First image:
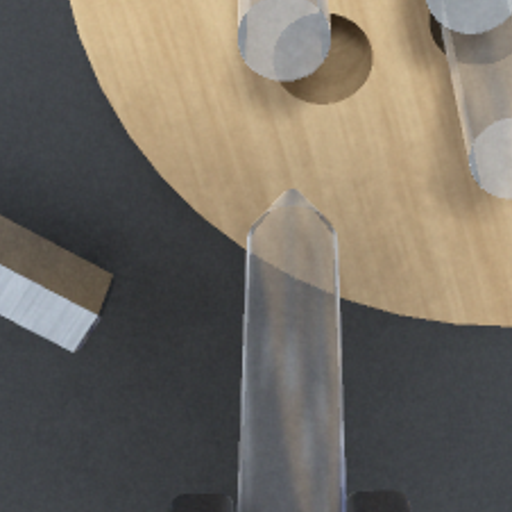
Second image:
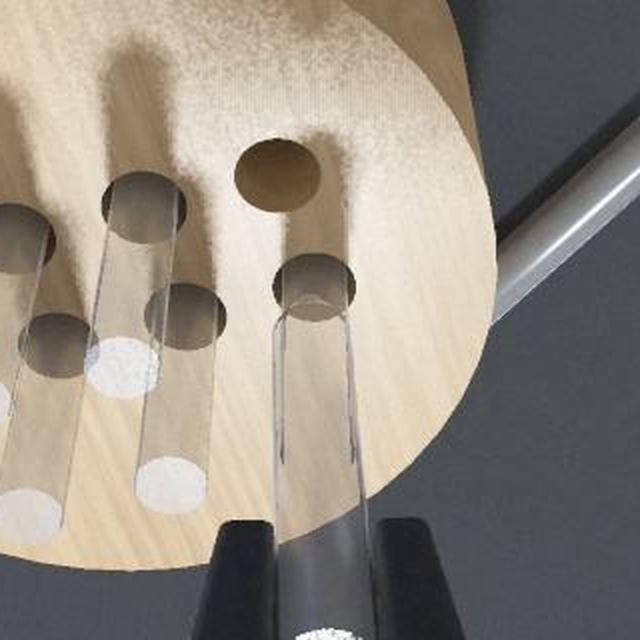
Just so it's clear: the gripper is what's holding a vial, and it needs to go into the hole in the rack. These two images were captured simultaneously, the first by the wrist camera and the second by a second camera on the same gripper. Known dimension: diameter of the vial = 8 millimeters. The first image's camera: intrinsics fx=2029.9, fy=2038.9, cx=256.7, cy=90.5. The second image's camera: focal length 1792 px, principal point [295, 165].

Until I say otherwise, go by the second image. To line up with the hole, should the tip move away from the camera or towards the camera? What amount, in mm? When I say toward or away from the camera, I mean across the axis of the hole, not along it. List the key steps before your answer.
The second image: tip at [309, 302], hole at [277, 176]
The first image: tip at [292, 198], hole at [322, 59]
Let g be the gap along the axis, d the offset away from the second image's camera, and s the offset to the right in the second image
s ≈ 3.5 mm
In the second image it looks 13.0 mm out along the axis: 0.52 g + 0.86 d - 0.01 s = 13.0
In the first image it looks 12.3 mm out along the axis: 0.41 g - 0.91 d - 0.07 s = 12.3
Solving: g = 27.4 mm, d = -1.4 mm
Answer: away, 1.4 mm
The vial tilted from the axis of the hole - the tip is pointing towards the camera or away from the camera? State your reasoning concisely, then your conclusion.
If it were straight, the vial would be seen about 35° from end-on
It's seen about 29° from end-on
Its tail end leans 35 - 29 = 6° towards the camera, so its tip points away from the camera
Answer: away
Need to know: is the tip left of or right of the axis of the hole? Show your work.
Tip at [309, 302], hole at [277, 176]
Gap along the axis ≈ 27.7 mm
Pushed straight in, it lands at [307, 165]
Its miss has a component of 30.0 px right
Scale that way ≈ 8.52 px/mm
Offset = 30.0 / 8.52 = 3.5 mm
Answer: right
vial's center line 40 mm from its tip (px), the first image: [291, 502]
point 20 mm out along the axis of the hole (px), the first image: [329, 146]
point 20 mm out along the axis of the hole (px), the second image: [276, 271]
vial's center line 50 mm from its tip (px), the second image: [325, 613]
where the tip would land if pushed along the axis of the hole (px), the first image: [288, 71]
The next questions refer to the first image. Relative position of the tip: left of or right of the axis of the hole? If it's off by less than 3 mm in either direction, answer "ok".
left
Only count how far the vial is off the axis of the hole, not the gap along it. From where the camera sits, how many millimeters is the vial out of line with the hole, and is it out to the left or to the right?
3.6 mm, to the left
